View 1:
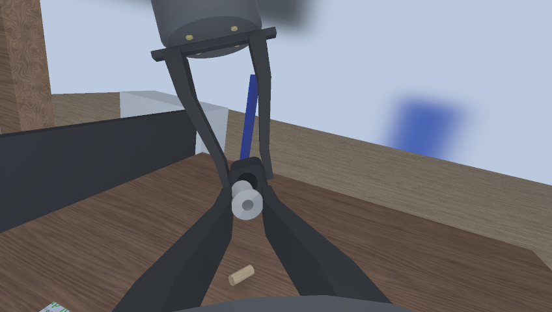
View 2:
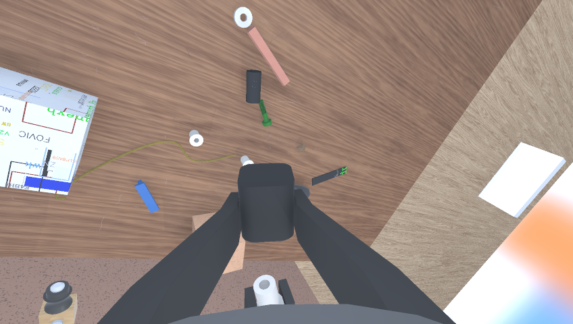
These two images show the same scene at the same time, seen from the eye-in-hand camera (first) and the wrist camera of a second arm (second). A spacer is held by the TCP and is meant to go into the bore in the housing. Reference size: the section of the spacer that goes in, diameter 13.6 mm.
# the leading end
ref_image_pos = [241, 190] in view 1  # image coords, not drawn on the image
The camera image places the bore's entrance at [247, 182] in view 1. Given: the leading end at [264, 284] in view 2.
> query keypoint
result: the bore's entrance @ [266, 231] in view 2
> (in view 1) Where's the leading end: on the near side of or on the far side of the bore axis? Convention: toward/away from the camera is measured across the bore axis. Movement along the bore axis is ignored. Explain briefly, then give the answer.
View 1: leading end at [241, 190], bore at [247, 182]
View 2: leading end at [264, 284], bore at [266, 231]
Let g be the gap along the axis, d the offset away from view 1's camera, and s the offset to the right in view 1
s ≈ -4.0 mm
In view 1 it looks 4.7 mm out along the axis: 0.3 g + 0.95 d + 0.03 s = 4.7
In view 2 it looks 30.9 mm out along the axis: 0.8 g - 0.58 d - 0.13 s = 30.9
Solving: g = 33.9 mm, d = -5.6 mm
=> near side

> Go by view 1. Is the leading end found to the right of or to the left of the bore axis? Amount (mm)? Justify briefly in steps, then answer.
Leading end at [241, 190], bore at [247, 182]
Gap along the axis ≈ 33.8 mm
Pushed straight in, it lands at [242, 175]
Its miss has a component of 5.2 px left
Scale that way ≈ 1.3 px/mm
Offset = 5.2 / 1.3 = 4.0 mm
=> left, 4.0 mm

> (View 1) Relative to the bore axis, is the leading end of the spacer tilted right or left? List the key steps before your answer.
Leading end at [241, 190]
20 mm back along its center line: [247, 203]
If it were straight, that would be at [241, 202]
The difference has a component of 5.7 px right
At about 1.78 px/mm, that's 5.7 / 1.78 = 3.2 mm
Its back end leans asin(3.2 / 20) = 9° that way, so its leading end points left
=> left

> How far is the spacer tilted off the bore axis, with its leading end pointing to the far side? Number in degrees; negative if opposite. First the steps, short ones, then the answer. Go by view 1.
Leading end at [241, 190]
20 mm back along its center line: [247, 203]
If it were straight, that would be at [241, 202]
The difference has a component of 2.1 px to the far side
At about 1.66 px/mm, that's 2.1 / 1.66 = 1.3 mm
Its back end leans asin(1.3 / 20) = 4° that way, so its leading end points to the near side
=> -4
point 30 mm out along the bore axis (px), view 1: [248, 196]
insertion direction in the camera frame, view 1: [-0.13, -0.20, 0.97]
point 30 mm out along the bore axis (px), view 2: [268, 271]
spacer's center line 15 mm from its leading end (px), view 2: [268, 299]
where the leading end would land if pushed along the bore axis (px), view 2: [262, 238]

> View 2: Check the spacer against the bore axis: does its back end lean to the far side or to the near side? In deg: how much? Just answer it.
far side, 6°

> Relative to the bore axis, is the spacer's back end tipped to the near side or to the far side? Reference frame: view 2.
far side
